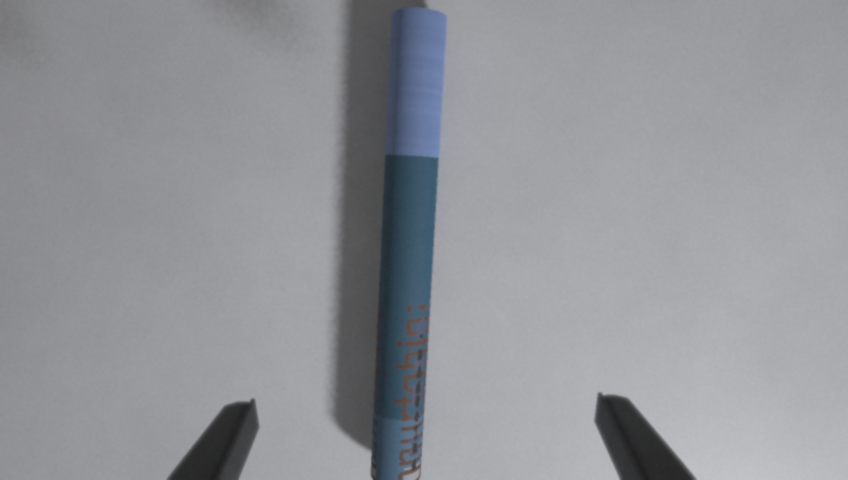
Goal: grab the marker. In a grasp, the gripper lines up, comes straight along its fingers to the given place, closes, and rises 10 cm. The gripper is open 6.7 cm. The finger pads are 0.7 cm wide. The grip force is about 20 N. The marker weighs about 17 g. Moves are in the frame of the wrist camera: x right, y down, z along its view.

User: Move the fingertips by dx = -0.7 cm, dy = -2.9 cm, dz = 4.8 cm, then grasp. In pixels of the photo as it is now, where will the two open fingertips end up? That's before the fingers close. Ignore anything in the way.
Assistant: [286, 256] and [518, 252]

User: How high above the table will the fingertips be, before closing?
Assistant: 1.6 cm

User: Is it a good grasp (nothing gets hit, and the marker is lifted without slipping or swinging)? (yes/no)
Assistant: no
